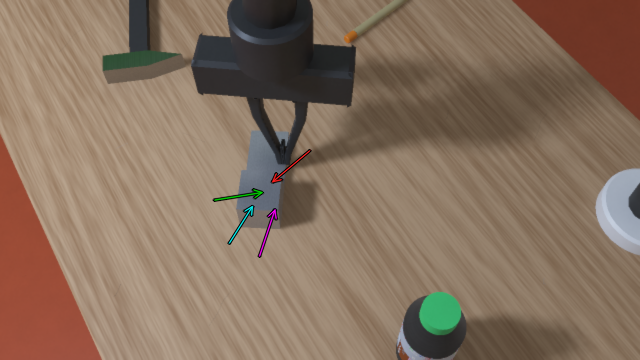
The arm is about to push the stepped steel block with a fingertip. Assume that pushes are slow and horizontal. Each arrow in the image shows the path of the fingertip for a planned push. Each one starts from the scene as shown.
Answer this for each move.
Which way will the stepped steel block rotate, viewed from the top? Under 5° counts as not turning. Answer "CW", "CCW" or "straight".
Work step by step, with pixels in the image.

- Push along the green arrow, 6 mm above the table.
Center of mass: [262, 187]
Path: [214, 200] to [262, 192]
The line of the push goes through the center of mass.
That leaves almost no lever to turn it.
Answer: straight

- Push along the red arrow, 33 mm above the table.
Center of mass: [262, 187]
Path: [309, 150] to [272, 181]
Looking along the push, its line passes 11 mm left of the center of mass.
Pushing on the left turns it clockwise.
Answer: CW
